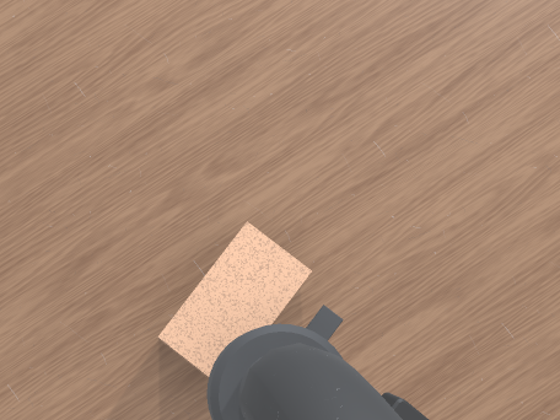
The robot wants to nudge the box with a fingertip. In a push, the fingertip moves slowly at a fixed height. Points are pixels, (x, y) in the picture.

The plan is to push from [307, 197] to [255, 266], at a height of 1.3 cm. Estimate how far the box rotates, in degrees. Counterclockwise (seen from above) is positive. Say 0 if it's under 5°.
0
